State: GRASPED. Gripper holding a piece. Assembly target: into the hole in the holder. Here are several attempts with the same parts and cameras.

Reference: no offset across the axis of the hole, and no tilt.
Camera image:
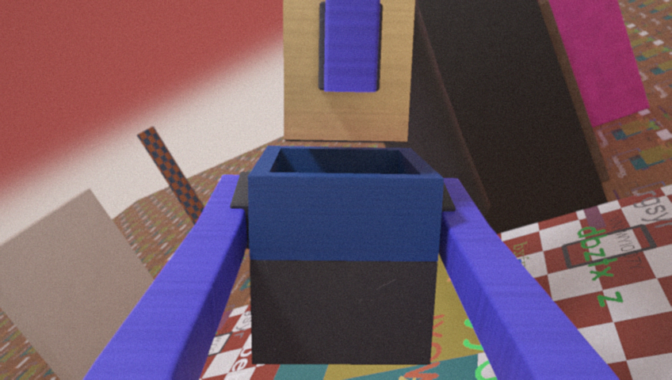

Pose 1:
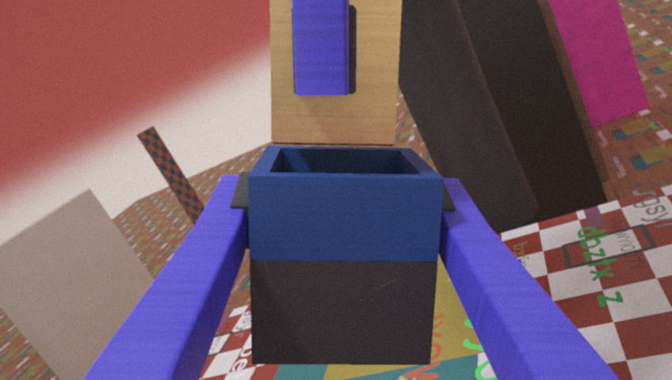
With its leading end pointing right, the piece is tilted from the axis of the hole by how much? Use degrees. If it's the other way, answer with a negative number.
0
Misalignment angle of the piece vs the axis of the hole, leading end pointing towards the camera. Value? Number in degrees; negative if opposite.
0
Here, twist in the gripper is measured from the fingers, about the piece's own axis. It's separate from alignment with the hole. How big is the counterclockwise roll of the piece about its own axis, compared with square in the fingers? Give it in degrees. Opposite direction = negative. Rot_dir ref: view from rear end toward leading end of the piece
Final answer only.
+7
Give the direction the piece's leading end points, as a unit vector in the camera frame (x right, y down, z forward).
[-0.02, 0.97, 0.24]
